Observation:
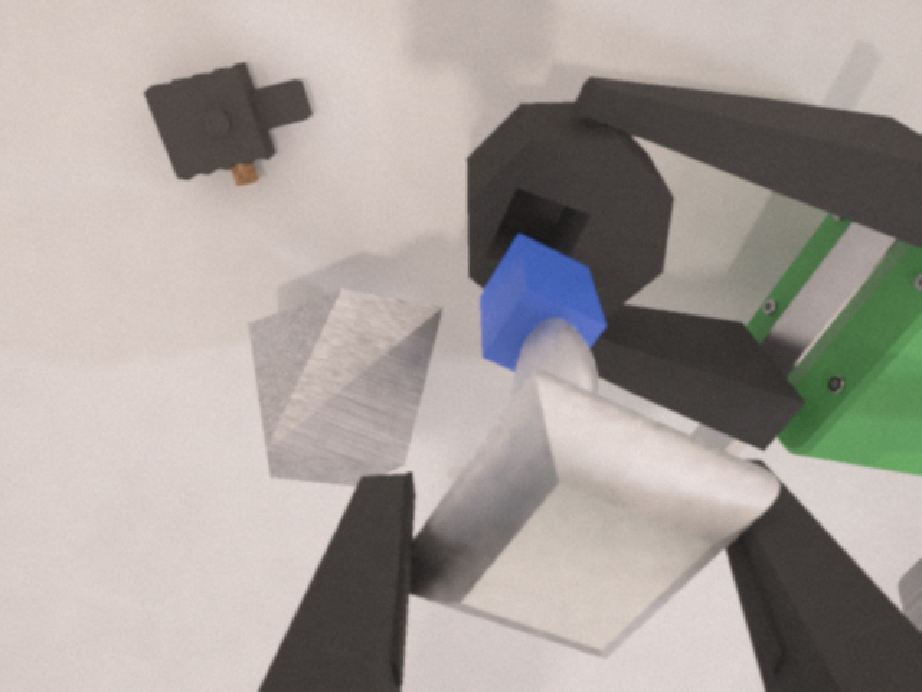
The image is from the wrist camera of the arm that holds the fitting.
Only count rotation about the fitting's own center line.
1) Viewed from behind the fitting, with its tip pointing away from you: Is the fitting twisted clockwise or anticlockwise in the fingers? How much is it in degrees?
Clockwise, 31°

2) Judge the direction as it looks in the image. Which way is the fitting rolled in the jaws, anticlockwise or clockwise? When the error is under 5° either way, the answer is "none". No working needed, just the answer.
Clockwise

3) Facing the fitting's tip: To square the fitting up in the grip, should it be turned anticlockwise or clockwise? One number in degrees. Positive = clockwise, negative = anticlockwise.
+31

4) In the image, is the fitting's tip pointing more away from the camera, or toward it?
Away

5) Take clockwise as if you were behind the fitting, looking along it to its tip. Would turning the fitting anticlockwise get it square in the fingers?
Yes
